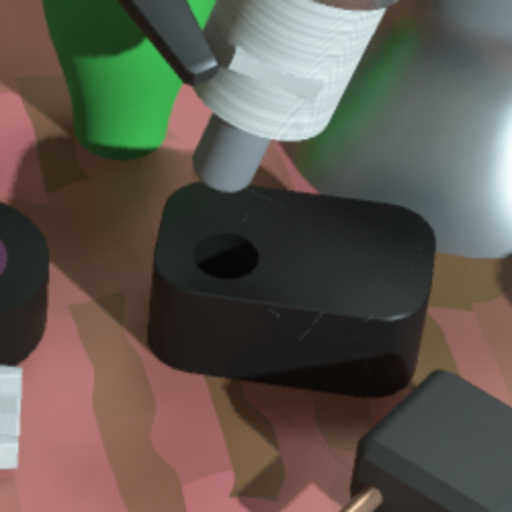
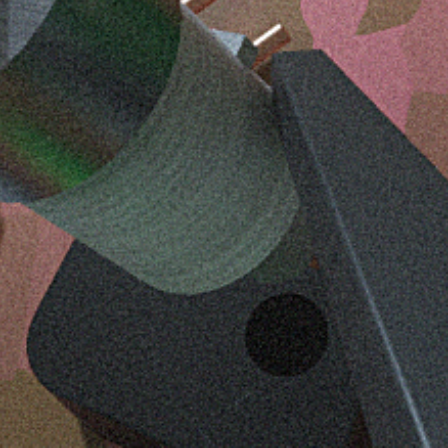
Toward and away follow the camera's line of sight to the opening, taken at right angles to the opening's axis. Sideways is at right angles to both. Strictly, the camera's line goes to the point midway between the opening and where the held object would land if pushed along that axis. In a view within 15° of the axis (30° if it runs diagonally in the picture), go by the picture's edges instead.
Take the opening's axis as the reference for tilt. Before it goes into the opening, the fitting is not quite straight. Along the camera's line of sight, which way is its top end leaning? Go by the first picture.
Away from the camera
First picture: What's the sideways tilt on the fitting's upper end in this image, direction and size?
Right, 16°
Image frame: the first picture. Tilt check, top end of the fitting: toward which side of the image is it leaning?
Right
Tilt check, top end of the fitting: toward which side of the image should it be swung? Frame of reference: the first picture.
Left
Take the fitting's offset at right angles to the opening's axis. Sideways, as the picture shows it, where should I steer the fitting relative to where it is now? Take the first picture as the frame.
Further right
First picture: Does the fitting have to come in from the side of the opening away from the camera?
No
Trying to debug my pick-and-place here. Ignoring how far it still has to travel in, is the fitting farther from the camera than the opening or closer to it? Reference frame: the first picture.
Closer
